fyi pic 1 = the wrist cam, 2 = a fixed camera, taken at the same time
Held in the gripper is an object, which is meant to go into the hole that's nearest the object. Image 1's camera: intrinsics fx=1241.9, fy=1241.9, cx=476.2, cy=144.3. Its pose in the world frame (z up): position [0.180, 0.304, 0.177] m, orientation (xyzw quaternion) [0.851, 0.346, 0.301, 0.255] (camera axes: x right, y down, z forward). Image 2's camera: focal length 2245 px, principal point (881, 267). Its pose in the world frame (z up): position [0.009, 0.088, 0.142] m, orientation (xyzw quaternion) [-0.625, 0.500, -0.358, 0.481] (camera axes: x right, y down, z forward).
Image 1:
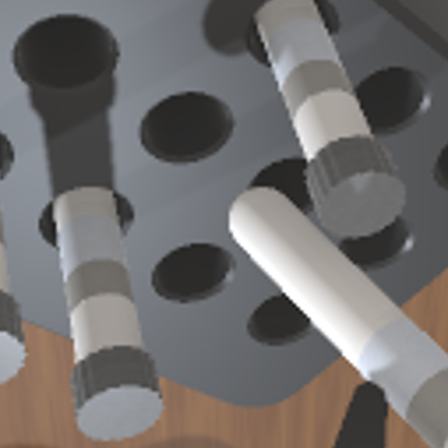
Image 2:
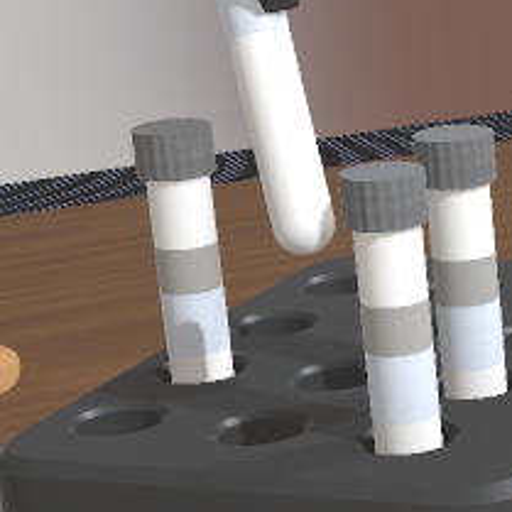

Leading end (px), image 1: (244, 201)
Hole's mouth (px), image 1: (187, 128)
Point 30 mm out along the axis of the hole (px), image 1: (230, 284)
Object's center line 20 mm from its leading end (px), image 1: (334, 293)
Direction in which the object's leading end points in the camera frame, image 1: [-0.65, -0.53, 0.55]
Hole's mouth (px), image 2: (336, 375)
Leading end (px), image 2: (310, 253)
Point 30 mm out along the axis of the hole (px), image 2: (313, 164)
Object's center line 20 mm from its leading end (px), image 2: (276, 112)
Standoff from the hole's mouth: 16.6 mm
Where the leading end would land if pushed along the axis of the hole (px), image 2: (323, 367)
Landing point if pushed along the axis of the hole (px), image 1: (220, 121)
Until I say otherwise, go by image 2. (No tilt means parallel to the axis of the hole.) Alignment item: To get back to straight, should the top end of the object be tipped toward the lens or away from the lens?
The top end should be tipped 20° toward the lens.
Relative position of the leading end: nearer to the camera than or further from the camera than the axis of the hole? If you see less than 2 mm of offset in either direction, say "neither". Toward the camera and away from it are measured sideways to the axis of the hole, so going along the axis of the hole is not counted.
Further
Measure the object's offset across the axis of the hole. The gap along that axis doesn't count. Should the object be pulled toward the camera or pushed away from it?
pulled
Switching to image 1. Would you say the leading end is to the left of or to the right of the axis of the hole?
Right
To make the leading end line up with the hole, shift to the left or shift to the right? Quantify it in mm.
4.6 mm left
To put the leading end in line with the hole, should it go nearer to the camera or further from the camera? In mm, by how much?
0.4 mm nearer
